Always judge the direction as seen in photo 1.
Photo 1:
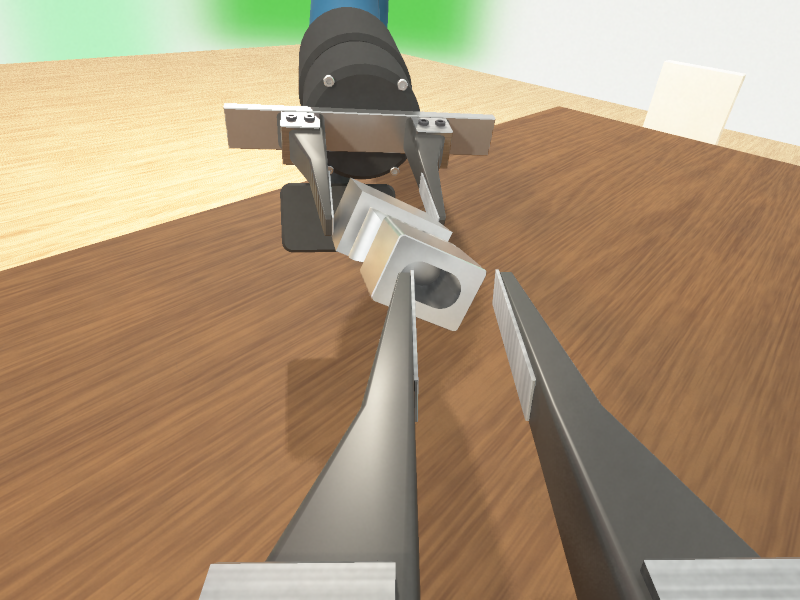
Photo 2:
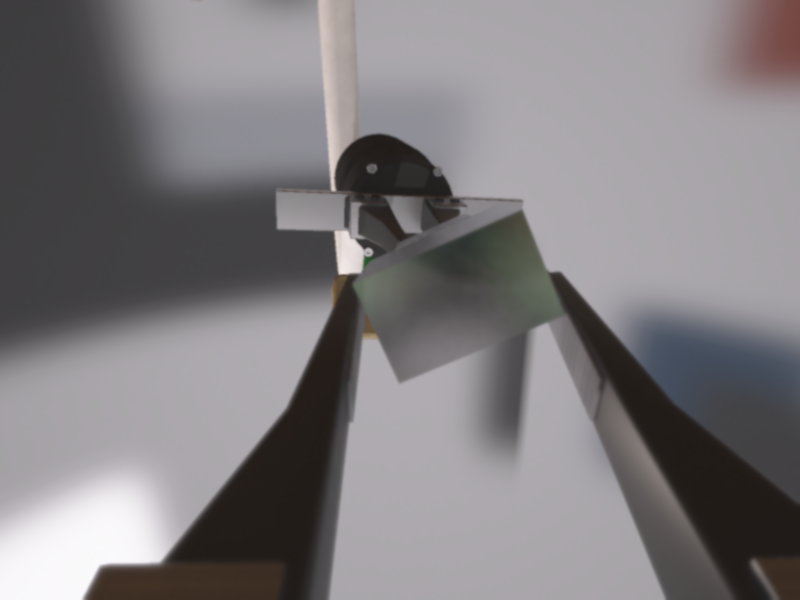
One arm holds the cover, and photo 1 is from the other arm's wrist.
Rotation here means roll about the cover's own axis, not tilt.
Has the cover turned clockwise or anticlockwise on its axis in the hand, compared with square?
Clockwise
